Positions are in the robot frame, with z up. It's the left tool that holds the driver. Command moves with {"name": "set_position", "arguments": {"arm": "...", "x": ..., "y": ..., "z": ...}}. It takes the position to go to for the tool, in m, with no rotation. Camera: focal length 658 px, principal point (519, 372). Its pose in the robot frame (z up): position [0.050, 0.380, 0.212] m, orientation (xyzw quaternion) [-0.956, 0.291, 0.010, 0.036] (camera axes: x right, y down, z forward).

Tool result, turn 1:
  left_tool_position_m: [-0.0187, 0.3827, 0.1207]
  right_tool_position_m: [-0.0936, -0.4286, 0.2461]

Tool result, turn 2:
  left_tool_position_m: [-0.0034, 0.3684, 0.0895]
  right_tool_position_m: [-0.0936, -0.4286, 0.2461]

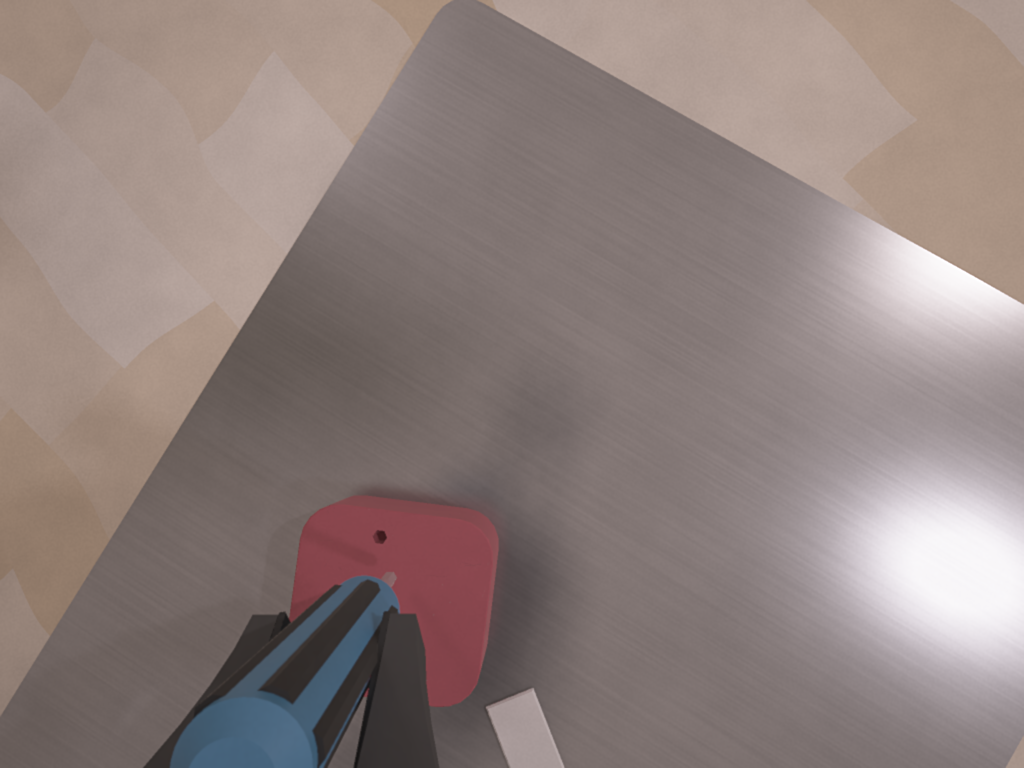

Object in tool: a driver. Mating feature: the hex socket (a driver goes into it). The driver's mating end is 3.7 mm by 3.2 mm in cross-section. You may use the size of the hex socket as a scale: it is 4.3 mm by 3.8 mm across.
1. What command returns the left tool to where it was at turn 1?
{"name": "set_position", "arguments": {"arm": "left", "x": -0.0187, "y": 0.3827, "z": 0.1207}}

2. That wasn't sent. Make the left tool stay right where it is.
{"name": "set_position", "arguments": {"arm": "left", "x": -0.0034, "y": 0.3684, "z": 0.0895}}

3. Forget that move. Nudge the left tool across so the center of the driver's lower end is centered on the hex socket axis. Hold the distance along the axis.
{"name": "set_position", "arguments": {"arm": "left", "x": -0.0029, "y": 0.3790, "z": 0.0895}}
